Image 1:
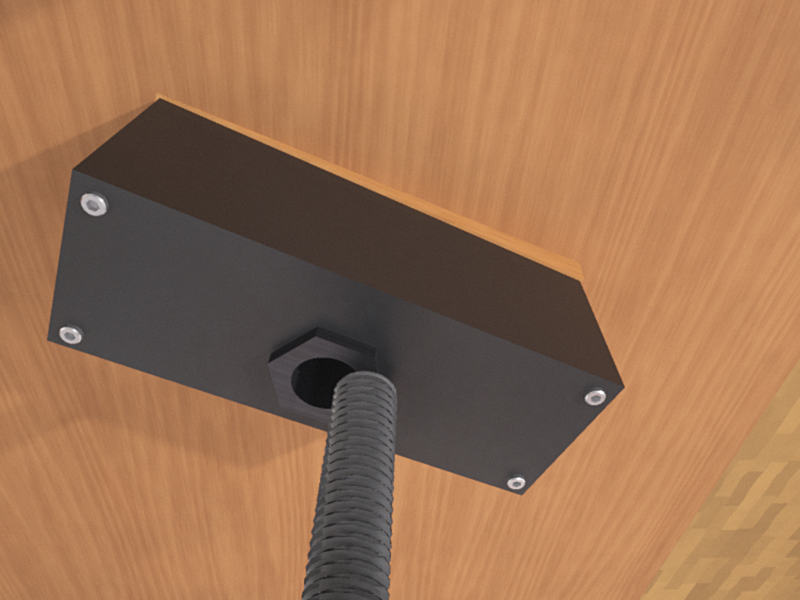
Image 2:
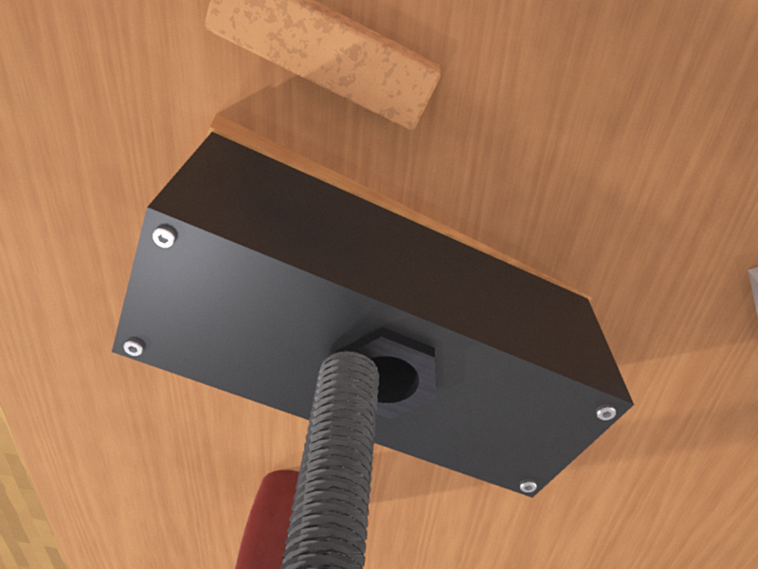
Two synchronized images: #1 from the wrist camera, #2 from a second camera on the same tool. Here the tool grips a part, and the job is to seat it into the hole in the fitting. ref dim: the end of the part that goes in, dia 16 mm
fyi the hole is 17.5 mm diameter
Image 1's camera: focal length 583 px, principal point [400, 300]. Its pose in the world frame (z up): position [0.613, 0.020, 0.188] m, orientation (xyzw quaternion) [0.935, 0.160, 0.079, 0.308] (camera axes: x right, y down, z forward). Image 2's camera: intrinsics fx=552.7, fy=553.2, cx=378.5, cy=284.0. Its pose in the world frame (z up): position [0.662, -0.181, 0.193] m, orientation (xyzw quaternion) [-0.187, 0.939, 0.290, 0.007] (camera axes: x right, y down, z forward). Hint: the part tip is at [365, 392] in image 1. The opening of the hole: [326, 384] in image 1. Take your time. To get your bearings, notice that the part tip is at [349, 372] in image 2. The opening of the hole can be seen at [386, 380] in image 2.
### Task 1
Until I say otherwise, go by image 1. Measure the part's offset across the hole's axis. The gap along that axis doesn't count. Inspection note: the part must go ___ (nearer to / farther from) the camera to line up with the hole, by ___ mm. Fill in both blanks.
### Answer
Nearer to, 1 mm
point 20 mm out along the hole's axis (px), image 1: [314, 447]
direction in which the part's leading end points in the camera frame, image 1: [0.02, -0.57, 0.82]
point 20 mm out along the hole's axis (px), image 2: [383, 440]
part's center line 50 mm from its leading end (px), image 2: [324, 557]
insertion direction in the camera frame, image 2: [0.05, -0.57, 0.82]
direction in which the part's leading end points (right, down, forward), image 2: [0.05, -0.57, 0.82]
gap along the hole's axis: 0 mm
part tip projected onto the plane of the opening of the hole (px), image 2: [349, 371]
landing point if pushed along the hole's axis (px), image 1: [365, 392]
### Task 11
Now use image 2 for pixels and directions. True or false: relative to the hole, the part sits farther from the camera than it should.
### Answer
False
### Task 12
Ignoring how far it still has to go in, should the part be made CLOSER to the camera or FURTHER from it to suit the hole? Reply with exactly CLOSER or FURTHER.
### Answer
FURTHER
